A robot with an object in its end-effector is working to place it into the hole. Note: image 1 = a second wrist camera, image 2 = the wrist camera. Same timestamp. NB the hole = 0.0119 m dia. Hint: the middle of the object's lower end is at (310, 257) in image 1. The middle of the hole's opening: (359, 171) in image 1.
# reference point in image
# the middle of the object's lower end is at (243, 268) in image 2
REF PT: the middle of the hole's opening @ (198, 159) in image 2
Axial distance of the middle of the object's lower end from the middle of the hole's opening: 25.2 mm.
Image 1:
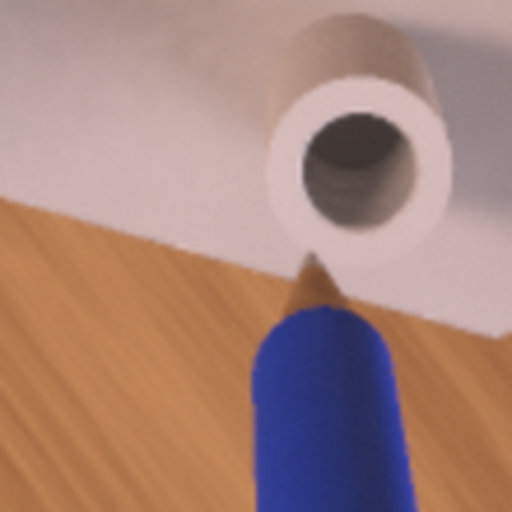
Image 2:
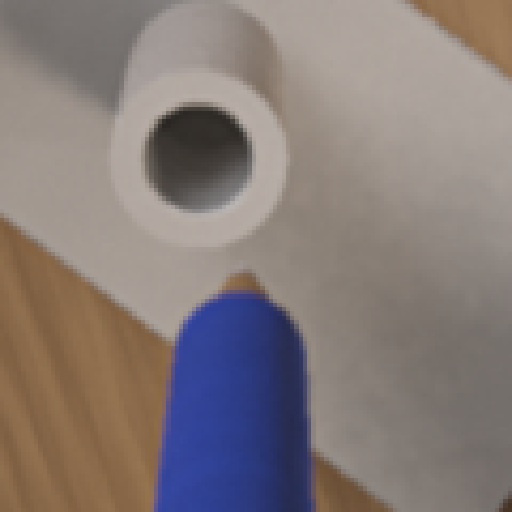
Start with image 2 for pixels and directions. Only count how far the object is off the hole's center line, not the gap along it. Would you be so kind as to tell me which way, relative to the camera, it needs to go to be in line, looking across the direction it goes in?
Toward the camera

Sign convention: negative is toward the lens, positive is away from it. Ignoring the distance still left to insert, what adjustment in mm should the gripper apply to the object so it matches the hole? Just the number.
-1.4

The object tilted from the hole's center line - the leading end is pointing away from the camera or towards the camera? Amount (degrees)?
4 degrees away

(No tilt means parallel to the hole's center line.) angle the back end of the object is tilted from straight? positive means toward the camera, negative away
+4°
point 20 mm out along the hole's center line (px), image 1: (367, 236)
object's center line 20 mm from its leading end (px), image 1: (320, 356)
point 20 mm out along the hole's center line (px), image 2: (191, 229)
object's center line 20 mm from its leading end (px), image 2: (240, 345)
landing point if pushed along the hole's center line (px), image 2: (245, 175)
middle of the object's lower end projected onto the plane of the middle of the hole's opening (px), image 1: (306, 173)

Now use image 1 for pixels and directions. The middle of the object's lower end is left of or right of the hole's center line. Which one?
left

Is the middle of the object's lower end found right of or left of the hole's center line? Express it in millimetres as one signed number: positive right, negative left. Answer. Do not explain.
-5.4
